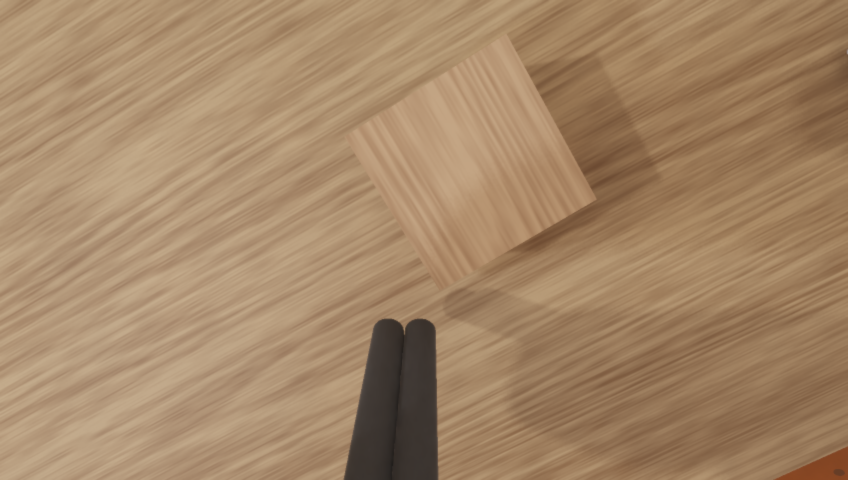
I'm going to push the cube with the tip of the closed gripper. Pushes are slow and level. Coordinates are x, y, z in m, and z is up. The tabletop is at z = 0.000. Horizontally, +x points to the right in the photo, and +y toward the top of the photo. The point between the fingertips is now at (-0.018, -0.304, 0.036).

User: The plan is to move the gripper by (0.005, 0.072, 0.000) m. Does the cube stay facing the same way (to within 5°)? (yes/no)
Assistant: no

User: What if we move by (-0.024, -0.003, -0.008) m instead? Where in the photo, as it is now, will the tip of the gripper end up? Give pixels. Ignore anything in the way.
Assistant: (346, 331)

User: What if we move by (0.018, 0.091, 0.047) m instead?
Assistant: (461, 54)
